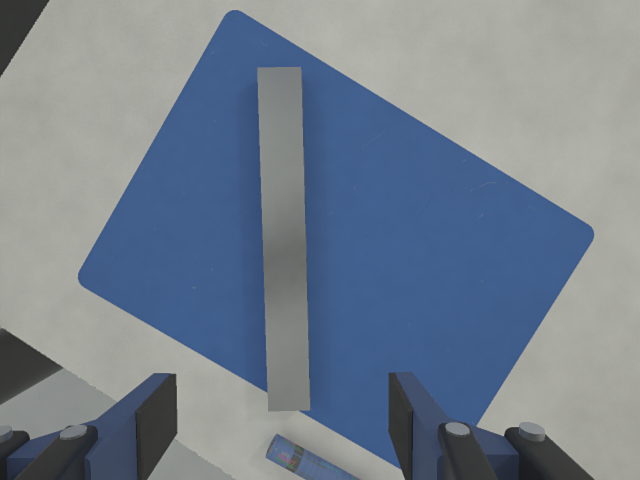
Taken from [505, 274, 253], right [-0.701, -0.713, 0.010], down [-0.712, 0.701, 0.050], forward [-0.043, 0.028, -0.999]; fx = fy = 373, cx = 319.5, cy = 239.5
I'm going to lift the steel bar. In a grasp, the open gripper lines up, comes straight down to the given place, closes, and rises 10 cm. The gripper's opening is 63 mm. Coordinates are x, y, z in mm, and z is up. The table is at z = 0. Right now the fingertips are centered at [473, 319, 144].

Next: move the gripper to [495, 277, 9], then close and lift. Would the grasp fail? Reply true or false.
true
